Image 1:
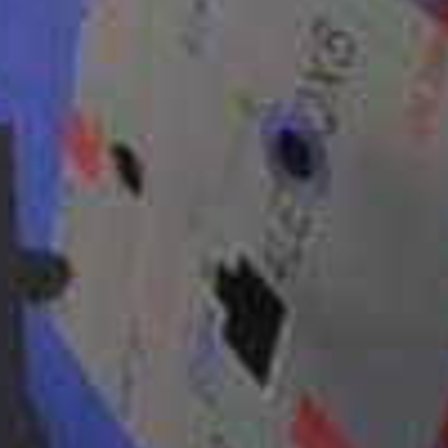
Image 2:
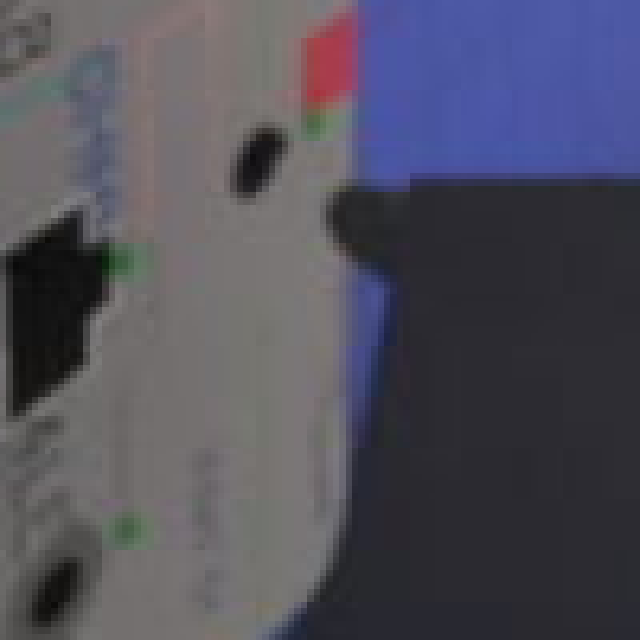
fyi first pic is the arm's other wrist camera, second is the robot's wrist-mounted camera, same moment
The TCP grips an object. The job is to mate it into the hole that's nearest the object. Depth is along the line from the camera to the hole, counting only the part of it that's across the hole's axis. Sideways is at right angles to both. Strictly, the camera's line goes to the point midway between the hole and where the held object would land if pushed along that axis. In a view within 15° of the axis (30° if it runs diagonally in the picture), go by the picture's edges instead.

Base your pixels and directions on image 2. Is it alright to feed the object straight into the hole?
No. Swing the object's tail end 14° up in the image and 10° closer to the camera, pivoting on its leading end. Twist it 3° clockwise, as seen from its tail end. Shift the object 7 mm farther from the camera. Then guide it straight in.
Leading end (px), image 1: (63, 271)
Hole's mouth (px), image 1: (128, 169)
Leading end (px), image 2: (336, 200)
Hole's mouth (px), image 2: (257, 162)
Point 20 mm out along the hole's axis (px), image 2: (510, 255)
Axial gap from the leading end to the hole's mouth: 10 mm
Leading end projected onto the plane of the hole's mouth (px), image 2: (204, 151)
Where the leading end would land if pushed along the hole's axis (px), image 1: (155, 234)

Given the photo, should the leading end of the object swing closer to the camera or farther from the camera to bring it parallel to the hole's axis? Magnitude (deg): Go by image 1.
Closer, 15°
